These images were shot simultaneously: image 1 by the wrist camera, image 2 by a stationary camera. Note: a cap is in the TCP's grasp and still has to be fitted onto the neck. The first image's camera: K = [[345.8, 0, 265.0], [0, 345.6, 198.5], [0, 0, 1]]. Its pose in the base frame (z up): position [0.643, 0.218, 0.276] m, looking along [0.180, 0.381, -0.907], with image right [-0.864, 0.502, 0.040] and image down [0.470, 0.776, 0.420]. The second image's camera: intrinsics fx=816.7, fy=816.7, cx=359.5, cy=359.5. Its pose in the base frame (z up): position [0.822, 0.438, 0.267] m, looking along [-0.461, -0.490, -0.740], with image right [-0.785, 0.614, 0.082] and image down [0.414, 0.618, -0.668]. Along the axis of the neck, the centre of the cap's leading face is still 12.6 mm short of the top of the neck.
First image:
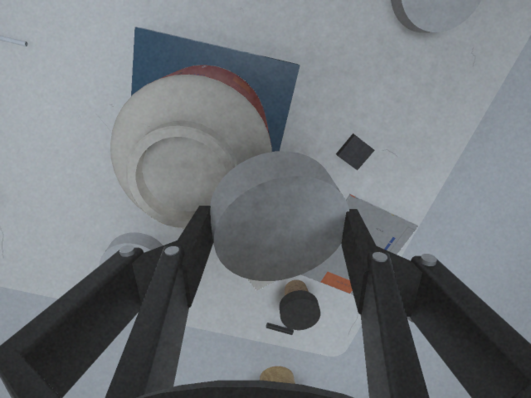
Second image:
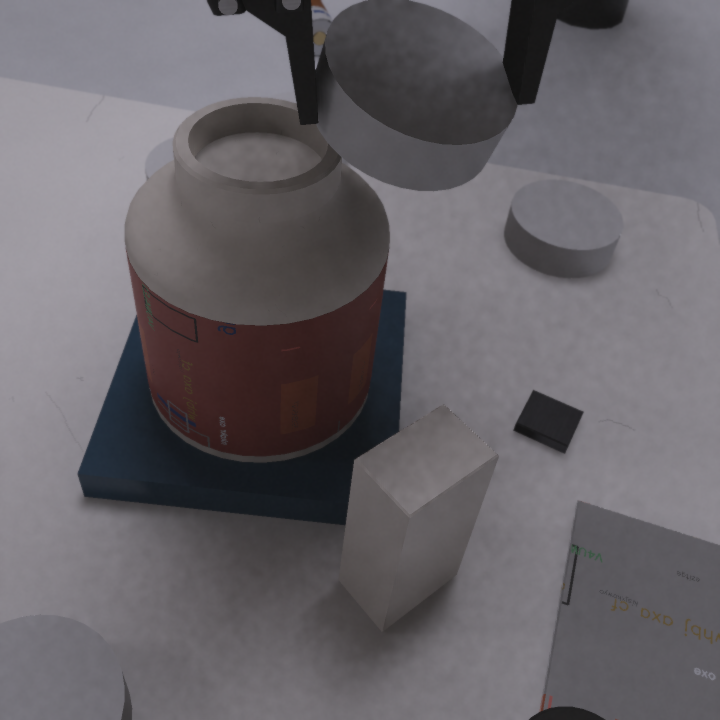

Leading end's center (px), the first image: (273, 206)
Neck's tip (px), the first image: (182, 181)
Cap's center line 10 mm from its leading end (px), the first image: (278, 220)
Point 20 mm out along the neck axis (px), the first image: (173, 199)
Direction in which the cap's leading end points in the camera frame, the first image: [-0.21, -0.60, 0.77]
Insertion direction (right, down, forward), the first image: [-0.04, -0.42, 0.91]
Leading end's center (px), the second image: (402, 117)
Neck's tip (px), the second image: (258, 140)
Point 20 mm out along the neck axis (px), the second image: (257, 80)
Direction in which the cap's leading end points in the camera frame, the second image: [-0.28, 0.49, 0.83]
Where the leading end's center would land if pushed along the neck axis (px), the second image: (397, 153)
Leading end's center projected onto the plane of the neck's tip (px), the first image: (271, 195)
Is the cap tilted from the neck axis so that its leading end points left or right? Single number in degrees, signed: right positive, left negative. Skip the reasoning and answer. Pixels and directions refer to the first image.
-12
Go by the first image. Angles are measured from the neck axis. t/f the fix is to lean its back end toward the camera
true
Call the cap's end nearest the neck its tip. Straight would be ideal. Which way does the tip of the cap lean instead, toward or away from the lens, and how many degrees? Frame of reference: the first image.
Toward the lens, 11°
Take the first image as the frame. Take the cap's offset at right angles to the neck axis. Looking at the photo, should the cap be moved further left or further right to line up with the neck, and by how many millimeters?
Further left, 43.0 mm
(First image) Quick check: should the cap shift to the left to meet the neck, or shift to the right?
It should shift to the left.
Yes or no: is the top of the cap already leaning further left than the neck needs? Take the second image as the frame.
no
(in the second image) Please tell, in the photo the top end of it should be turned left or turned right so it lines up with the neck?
left
